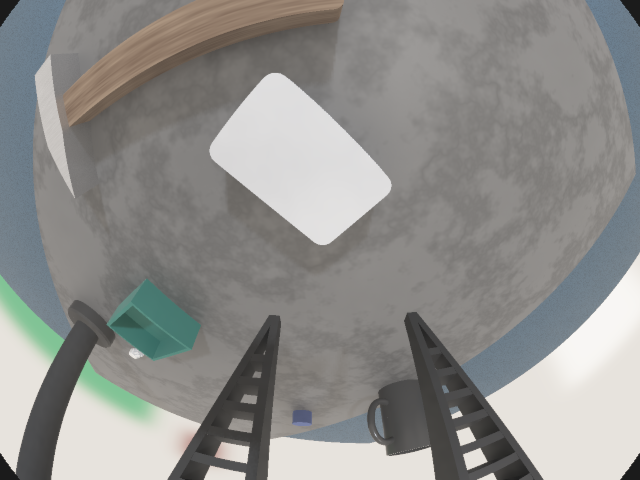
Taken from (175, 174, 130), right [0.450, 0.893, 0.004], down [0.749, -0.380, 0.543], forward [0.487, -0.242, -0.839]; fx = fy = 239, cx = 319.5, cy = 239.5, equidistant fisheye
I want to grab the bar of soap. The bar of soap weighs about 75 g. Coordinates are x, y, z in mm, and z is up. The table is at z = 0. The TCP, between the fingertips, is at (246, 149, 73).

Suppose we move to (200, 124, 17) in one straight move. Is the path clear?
No.

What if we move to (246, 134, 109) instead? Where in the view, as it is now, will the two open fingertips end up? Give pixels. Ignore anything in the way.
(232, 409) and (382, 412)

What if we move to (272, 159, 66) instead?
(331, 333) and (430, 327)

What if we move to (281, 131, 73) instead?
(289, 365) and (385, 363)

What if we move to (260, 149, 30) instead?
(303, 273) and (391, 272)

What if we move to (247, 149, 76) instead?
(281, 327) and (407, 323)

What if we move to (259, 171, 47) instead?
(340, 279) and (436, 276)

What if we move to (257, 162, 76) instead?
(322, 332) and (439, 324)

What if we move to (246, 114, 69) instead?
(220, 330) and (327, 335)
